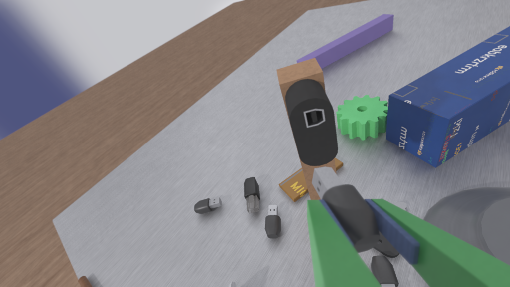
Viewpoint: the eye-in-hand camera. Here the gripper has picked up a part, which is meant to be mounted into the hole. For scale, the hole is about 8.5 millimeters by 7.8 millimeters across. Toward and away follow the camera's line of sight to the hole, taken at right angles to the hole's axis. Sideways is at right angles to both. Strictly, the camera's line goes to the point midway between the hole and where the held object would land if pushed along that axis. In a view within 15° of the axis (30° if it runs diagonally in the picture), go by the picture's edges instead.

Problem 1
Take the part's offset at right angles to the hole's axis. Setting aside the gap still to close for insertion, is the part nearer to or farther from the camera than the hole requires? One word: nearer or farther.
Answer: farther

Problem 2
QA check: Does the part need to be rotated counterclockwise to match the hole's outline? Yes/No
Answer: Yes

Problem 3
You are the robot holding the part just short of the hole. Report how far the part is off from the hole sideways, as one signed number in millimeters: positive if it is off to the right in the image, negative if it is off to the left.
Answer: -4.9 mm

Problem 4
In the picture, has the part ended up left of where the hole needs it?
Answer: Yes

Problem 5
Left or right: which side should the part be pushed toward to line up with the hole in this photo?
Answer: right

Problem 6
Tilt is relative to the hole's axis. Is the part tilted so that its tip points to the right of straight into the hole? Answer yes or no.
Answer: no

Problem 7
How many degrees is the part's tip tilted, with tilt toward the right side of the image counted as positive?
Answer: -12°
